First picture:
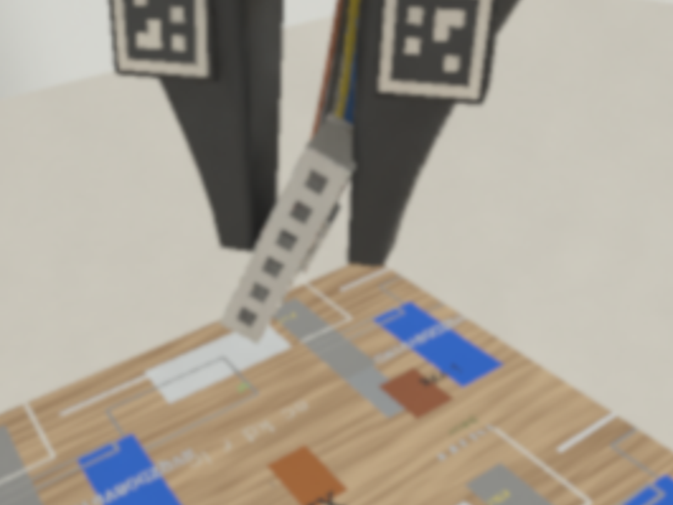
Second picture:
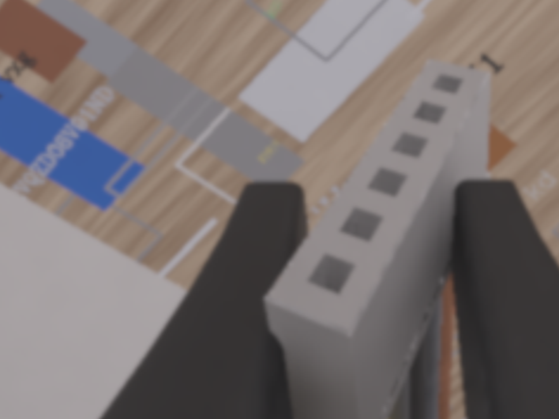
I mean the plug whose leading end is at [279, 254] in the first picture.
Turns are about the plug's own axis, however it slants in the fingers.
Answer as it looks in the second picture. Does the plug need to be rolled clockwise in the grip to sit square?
No
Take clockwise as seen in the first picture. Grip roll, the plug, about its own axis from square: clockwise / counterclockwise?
Clockwise
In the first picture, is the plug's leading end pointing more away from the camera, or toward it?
Toward
